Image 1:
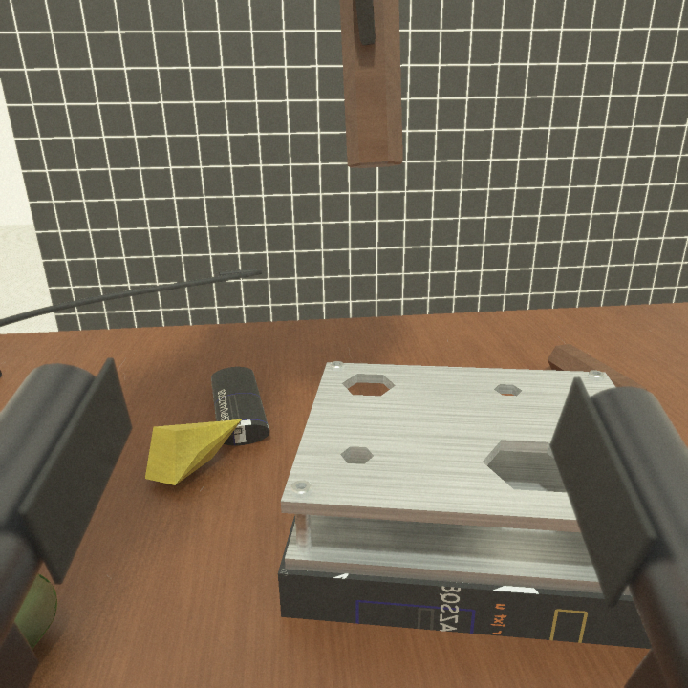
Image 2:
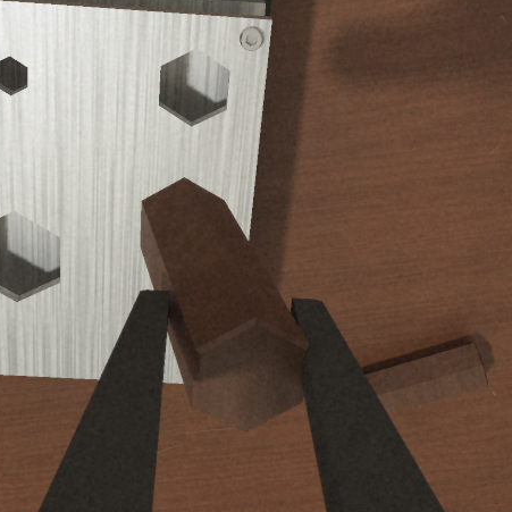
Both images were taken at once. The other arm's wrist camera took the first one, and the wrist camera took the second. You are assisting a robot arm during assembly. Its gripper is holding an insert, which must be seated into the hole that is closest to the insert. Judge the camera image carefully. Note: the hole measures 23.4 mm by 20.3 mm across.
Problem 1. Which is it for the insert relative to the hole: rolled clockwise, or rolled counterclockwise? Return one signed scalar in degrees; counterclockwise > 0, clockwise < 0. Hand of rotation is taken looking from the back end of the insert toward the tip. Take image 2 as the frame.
1

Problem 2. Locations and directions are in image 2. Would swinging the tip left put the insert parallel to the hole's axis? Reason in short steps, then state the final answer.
Tip at (181, 221)
50 mm back along its center line: (230, 332)
If it were straight, that would be at (181, 346)
The difference has a component of 49.7 px right
At about 6.1 px/mm, that's 49.7 / 6.1 = 8.1 mm
Its back end leans asin(8.1 / 50) = 9° that way, so its tip points left
Final answer: no

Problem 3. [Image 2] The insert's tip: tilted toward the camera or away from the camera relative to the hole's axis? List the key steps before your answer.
Tip at (181, 221)
50 mm back along its center line: (230, 332)
If it were straight, that would be at (181, 346)
The difference has a component of 11.0 px toward the camera
At about 5.22 px/mm, that's 11.0 / 5.22 = 2.1 mm
Its back end leans asin(2.1 / 50) = 2° that way, so its tip points away from the camera
Final answer: away

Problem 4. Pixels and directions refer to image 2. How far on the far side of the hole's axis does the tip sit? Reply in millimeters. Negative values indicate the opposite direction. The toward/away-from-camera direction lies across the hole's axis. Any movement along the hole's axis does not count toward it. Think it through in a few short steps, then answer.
Image 2: tip at (181, 221), hole at (194, 88)
Image 1: tip at (375, 166), hole at (368, 384)
Let g be the gap along the axis, d the offset away from image 2's camera, and s the offset to the right in image 2
s ≈ -3.6 mm
In image 2 it looks 27.3 mm out along the axis: 0.28 g + 0.96 d + 0.02 s = 27.3
In image 1 it looks 79.4 mm out along the axis: 0.89 g + 0.46 s = 79.4
Solving: g = 91.1 mm, d = 1.9 mm
Final answer: 1.9
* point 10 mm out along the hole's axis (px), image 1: (368, 363)
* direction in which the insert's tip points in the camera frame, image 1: [0.05, 0.97, 0.24]
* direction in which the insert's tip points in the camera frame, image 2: [-0.18, -0.45, 0.87]
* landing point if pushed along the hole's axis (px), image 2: (181, 95)
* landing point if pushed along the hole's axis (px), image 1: (373, 388)
